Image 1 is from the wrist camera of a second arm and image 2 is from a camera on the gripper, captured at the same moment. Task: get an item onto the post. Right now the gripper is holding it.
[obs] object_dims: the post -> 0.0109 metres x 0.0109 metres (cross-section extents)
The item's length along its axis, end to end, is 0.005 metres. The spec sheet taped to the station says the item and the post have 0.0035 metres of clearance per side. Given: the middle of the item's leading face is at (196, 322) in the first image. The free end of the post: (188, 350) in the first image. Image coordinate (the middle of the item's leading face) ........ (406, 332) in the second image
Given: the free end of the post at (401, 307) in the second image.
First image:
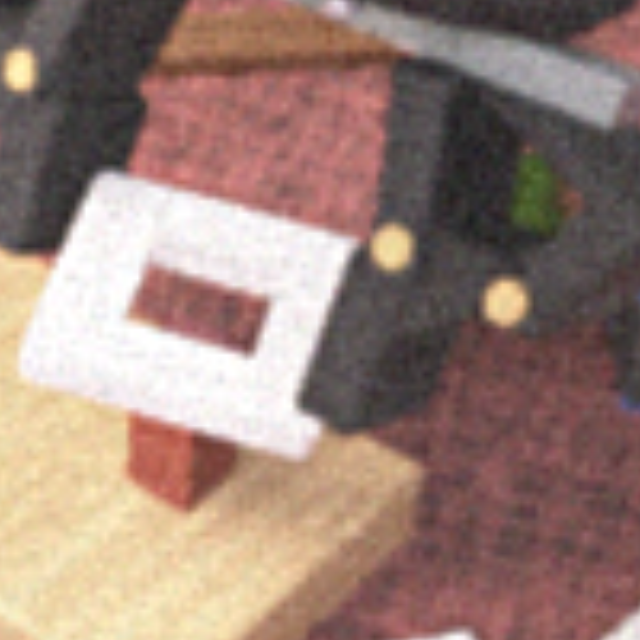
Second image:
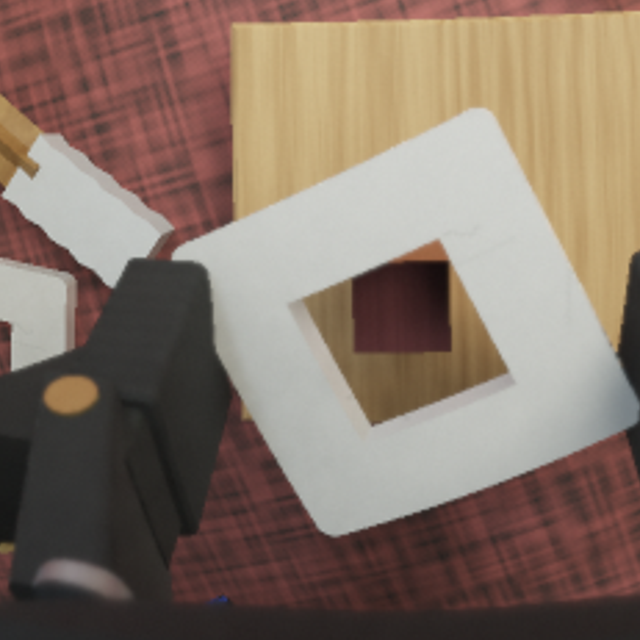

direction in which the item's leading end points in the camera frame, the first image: [-0.09, 0.61, 0.79]
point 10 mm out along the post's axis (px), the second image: (399, 331)
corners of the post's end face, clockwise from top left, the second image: (350, 261), (449, 259), (451, 351), (353, 353)
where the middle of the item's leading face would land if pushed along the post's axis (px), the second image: (406, 325)
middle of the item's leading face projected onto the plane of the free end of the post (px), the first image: (195, 340)
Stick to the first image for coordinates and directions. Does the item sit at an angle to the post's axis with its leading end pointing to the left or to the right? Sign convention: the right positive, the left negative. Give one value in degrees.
-8.2
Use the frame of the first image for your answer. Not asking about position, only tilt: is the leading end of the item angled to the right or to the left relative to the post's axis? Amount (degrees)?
8.2 deg left
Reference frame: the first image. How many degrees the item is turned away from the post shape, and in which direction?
25.2° counterclockwise
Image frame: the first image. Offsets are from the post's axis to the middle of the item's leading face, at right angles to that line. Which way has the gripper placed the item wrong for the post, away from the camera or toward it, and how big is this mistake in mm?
Away from the camera, 2.1 mm.
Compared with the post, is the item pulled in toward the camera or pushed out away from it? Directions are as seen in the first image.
Pushed out
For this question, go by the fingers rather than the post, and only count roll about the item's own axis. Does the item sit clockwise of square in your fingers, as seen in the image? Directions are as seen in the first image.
No
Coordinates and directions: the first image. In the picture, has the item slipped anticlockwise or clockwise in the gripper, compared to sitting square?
anticlockwise
